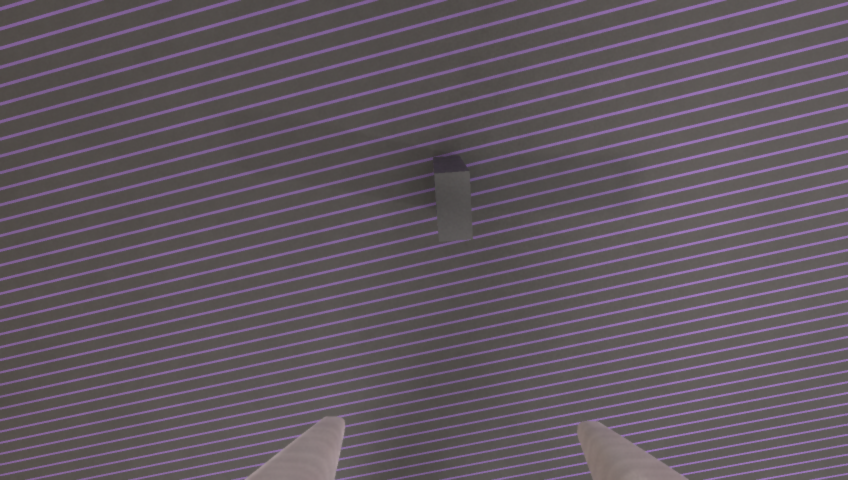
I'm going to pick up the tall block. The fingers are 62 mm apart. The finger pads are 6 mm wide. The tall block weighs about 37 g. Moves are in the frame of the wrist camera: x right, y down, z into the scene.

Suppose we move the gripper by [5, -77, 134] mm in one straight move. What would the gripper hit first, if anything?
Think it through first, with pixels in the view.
Path of the gripper's tip: [460, 426] to [450, 193]
Height above the table: 182 mm to 32 mm
Nothing is in the way.
Answer: Nothing
